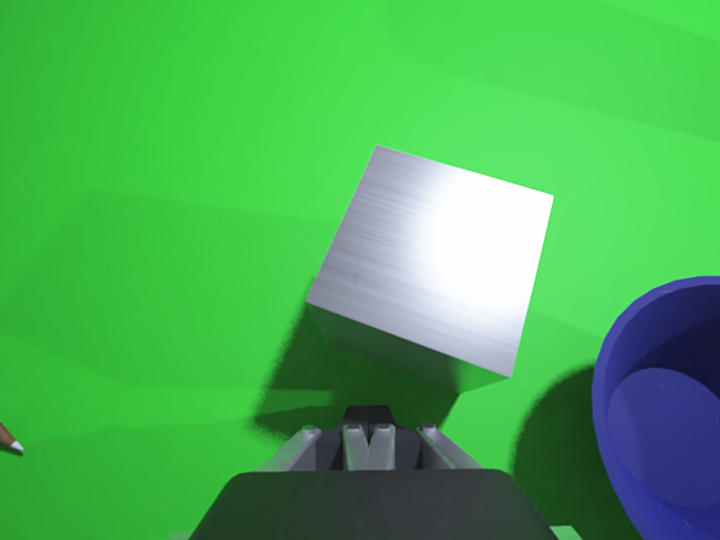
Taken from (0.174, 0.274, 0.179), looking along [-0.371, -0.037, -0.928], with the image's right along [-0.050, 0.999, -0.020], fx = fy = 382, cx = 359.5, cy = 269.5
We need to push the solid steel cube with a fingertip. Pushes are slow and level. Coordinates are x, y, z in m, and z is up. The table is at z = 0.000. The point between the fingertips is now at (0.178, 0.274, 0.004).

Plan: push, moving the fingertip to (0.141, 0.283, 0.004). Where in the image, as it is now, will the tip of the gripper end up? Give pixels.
(392, 344)

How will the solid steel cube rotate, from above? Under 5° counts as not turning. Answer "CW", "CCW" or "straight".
straight

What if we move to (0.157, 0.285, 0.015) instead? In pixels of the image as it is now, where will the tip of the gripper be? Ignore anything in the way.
(397, 380)

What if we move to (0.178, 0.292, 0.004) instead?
(410, 435)

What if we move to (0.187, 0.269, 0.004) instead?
(355, 454)
